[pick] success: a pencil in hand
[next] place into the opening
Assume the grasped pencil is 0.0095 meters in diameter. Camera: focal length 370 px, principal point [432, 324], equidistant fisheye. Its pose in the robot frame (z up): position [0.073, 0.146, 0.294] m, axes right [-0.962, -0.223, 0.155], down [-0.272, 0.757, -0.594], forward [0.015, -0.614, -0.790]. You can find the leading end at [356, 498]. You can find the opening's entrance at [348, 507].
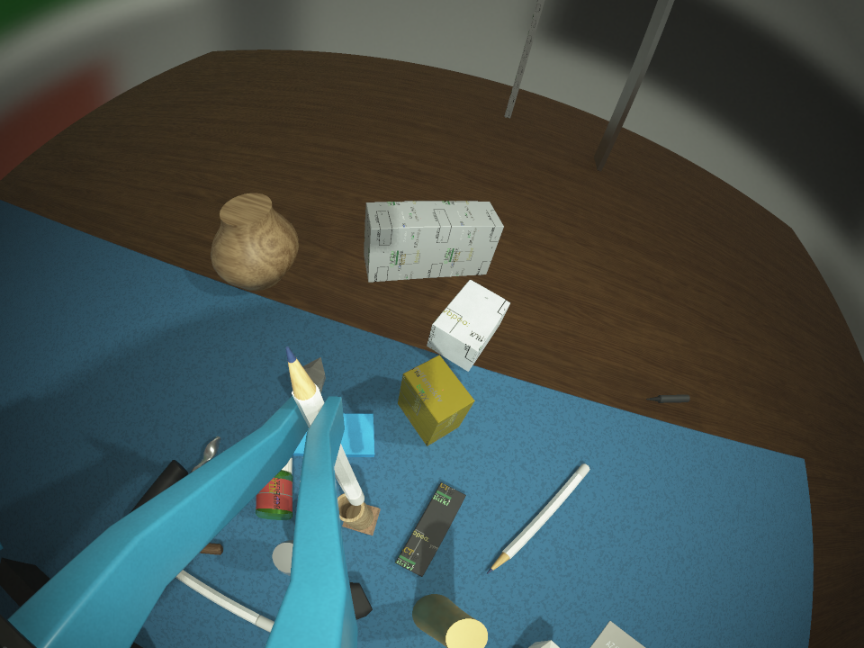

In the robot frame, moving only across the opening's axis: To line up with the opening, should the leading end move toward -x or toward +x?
+x

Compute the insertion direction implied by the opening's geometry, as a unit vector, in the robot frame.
[-0.16, 0.00, -0.99]

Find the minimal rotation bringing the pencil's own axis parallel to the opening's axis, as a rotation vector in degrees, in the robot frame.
[-7, -1, 1]

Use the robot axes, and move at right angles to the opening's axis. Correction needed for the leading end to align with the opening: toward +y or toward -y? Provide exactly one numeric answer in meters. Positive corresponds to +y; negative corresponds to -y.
0.002

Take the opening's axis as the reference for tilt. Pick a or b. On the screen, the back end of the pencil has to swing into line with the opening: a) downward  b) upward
a

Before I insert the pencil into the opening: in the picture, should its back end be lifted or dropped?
Dropped
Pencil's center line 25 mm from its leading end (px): [348, 483]
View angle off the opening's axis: 16°
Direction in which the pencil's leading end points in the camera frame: [-0.01, 0.72, 0.70]
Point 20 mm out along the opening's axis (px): [342, 501]
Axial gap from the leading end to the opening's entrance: 0.030 m
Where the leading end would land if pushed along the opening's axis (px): [365, 508]
